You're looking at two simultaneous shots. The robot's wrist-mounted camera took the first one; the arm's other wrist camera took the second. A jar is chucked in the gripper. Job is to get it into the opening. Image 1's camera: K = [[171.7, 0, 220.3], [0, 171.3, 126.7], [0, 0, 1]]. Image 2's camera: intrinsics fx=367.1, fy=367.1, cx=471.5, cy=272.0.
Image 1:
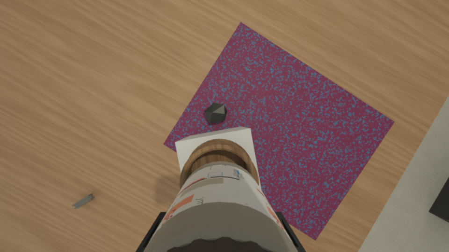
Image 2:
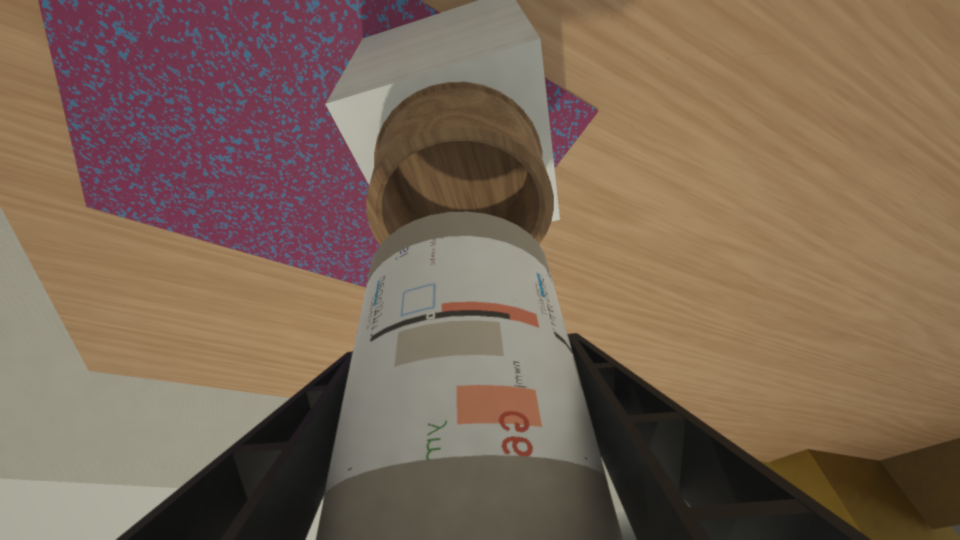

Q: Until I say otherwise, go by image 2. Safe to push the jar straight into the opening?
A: Yes. It's lined up and straight, so guide it straight in.
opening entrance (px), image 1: (219, 183)
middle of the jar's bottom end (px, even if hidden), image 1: (220, 200)
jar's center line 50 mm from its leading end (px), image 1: (220, 243)
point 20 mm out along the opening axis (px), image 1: (219, 191)
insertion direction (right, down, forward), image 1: [0.00, -0.03, 1.00]
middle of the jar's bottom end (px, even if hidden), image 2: (459, 279)
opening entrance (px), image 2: (461, 217)
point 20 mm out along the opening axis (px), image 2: (462, 248)
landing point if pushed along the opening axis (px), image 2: (457, 218)
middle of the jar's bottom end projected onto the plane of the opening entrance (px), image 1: (220, 184)
